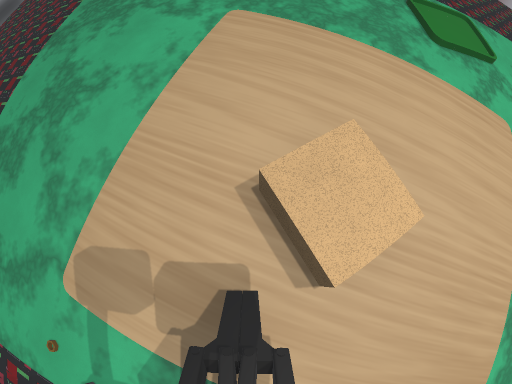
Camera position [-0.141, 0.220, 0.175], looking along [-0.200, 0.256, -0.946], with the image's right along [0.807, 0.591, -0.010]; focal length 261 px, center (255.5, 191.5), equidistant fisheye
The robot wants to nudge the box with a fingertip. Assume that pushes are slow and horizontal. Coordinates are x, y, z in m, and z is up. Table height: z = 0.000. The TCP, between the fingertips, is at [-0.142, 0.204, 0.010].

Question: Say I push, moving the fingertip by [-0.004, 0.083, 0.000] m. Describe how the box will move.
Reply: It slides, and turns clockwise by about 15° (seen from above).
